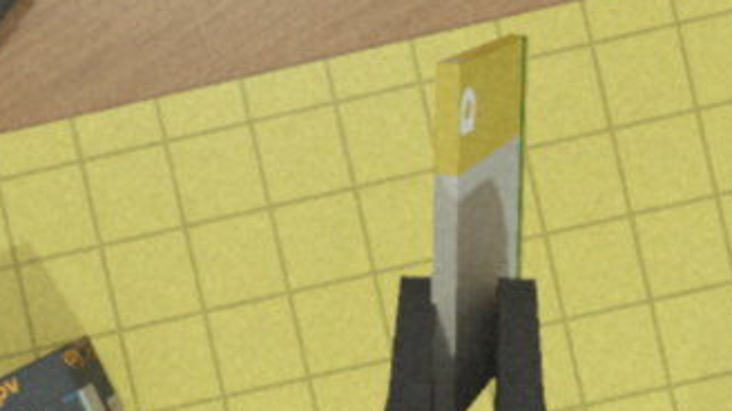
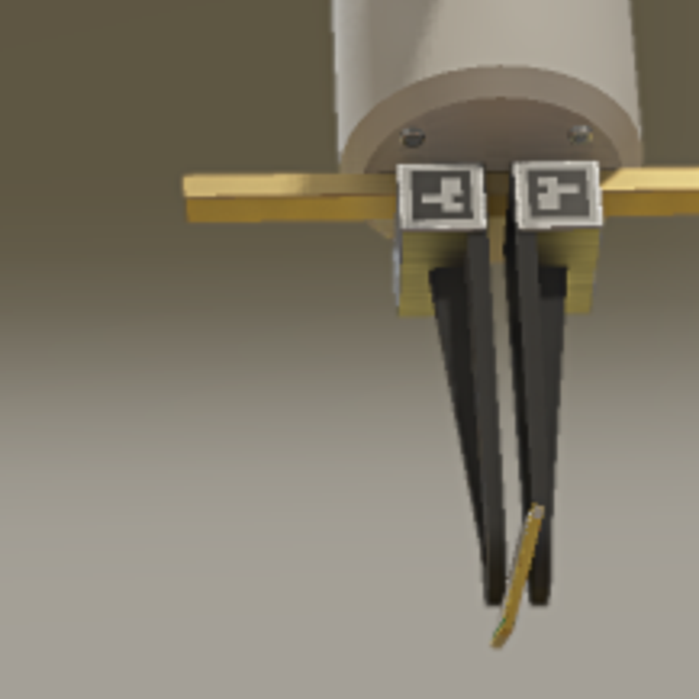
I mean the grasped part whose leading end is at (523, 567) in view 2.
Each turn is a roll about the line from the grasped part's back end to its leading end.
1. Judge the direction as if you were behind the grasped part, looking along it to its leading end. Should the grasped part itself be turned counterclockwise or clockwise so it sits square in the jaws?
clockwise
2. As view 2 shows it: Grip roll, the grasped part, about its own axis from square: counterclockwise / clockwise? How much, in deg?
clockwise, 15.8 deg
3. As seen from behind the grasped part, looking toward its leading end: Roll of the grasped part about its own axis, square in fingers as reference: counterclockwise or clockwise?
counterclockwise
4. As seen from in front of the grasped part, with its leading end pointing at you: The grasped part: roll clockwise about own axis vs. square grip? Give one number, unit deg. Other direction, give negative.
15.8
